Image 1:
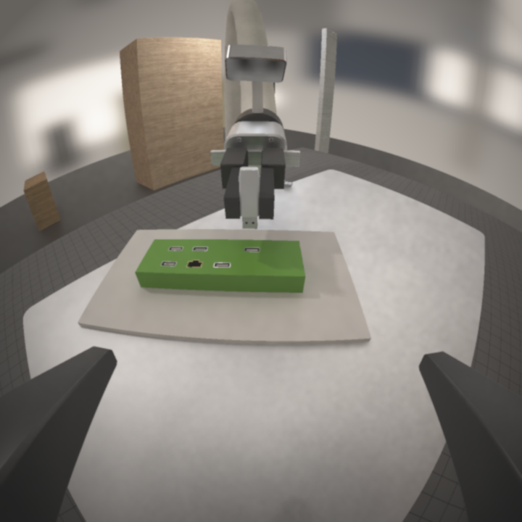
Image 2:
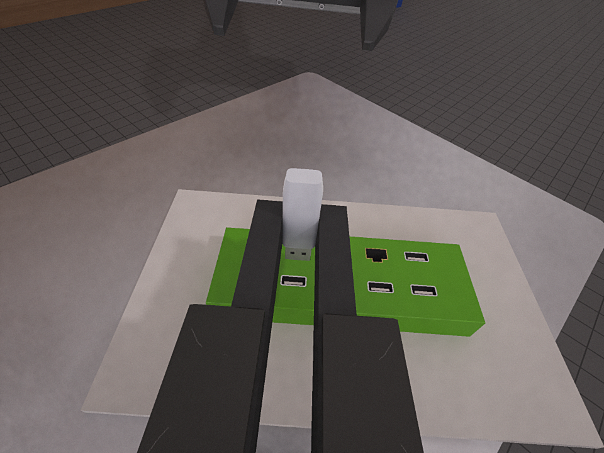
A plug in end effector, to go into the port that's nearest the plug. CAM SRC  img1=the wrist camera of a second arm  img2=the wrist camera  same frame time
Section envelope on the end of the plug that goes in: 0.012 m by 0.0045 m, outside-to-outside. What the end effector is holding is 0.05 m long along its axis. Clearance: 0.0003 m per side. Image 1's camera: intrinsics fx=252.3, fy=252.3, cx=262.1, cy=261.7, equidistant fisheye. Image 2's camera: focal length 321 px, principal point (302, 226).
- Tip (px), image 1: (250, 227)
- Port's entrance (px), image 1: (252, 249)
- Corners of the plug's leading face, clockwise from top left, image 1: (243, 226), (257, 226), (257, 229), (242, 228)
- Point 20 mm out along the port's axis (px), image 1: (251, 230)
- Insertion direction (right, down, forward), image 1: [-0.01, 0.78, 0.63]
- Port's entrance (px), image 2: (293, 280)
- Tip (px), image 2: (297, 256)
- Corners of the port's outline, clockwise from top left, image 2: (282, 275), (305, 277), (305, 285), (281, 284)
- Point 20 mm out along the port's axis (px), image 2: (294, 259)
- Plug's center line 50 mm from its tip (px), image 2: (304, 176)
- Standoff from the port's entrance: 22.4 mm
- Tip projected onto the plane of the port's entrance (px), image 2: (296, 280)
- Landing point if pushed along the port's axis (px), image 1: (250, 249)
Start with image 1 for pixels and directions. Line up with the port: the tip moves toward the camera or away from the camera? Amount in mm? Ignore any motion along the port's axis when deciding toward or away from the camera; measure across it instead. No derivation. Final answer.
Away, 0.1 mm
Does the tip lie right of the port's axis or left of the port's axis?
Left
